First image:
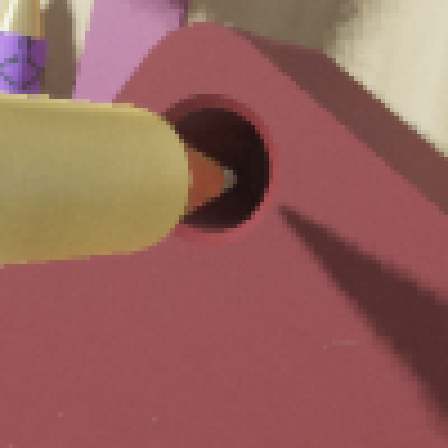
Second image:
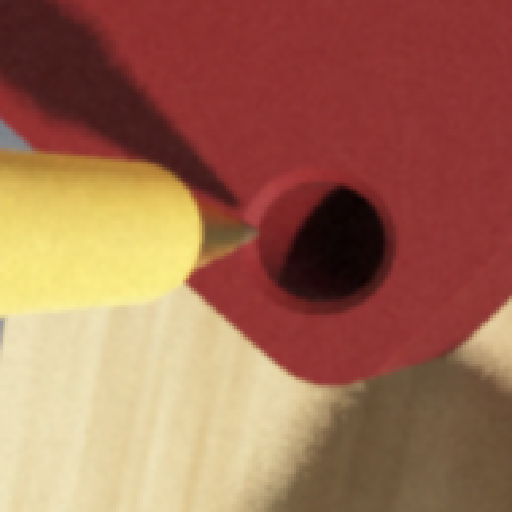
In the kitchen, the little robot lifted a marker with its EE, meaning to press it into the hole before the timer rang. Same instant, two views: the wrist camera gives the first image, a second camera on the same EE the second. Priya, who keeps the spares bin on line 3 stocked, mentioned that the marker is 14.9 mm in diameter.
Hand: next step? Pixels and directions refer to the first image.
Move the marker 1.1 mm toward the top of the picture and 5.3 mm further from the camera. Then guide it straight in.
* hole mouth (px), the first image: (208, 169)
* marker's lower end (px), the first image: (230, 179)
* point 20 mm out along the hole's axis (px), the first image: (145, 168)
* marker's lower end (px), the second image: (252, 232)
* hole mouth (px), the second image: (314, 241)
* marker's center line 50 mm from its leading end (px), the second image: (42, 232)
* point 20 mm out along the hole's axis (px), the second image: (252, 242)
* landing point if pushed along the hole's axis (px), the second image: (271, 232)
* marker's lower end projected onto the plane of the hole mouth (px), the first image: (247, 179)
